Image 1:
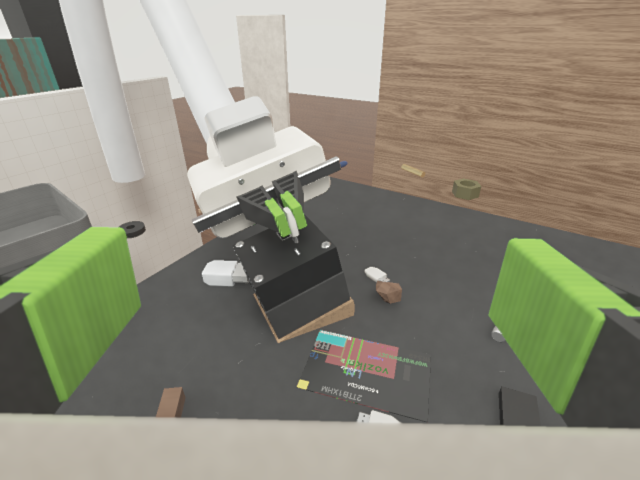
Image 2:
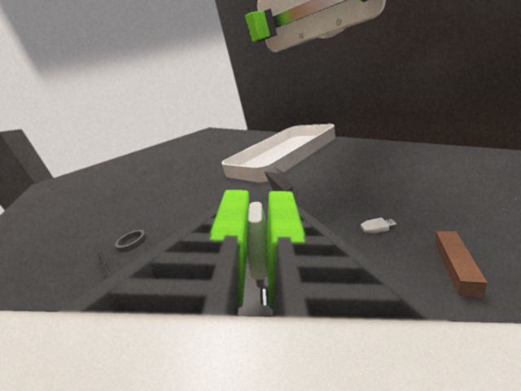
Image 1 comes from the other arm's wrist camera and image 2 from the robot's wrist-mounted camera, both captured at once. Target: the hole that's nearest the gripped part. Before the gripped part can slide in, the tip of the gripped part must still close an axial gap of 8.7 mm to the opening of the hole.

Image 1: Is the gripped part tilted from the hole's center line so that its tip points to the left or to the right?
Left
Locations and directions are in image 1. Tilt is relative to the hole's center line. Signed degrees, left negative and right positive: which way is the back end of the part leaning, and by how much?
+3°
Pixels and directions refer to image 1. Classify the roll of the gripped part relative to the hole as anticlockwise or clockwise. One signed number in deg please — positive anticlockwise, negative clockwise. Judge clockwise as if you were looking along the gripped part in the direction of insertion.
-2
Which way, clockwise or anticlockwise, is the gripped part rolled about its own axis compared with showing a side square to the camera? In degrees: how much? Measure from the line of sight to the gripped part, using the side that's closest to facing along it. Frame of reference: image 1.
Can't tell exactly from this view: somewhere between 0° and 35° anticlockwise. A closer look or another angle would help.
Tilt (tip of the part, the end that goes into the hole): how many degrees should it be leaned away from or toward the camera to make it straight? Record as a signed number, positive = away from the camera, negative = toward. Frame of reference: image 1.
6°
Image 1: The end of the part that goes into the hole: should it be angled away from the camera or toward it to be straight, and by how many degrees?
Away from the camera, 6°
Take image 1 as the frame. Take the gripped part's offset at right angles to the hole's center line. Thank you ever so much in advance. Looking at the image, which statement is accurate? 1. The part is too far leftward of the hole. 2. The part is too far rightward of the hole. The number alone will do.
2
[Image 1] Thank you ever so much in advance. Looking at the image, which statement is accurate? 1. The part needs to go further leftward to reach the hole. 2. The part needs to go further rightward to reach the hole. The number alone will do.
1
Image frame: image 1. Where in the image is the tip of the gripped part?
(295, 240)
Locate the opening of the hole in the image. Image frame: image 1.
(297, 251)
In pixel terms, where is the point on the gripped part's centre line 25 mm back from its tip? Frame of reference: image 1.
(287, 210)
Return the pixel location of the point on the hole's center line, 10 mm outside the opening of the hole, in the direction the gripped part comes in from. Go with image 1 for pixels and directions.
(293, 240)
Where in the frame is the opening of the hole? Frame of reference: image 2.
(264, 295)
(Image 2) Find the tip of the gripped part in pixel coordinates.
(260, 277)
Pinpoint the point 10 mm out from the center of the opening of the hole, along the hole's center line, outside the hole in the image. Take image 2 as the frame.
(265, 272)
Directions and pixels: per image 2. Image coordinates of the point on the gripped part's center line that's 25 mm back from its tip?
(255, 212)
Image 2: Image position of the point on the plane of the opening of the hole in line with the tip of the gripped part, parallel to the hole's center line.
(260, 297)
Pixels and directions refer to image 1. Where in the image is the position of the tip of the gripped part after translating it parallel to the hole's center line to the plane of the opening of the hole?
(298, 249)
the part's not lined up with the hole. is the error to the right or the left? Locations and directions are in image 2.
to the left
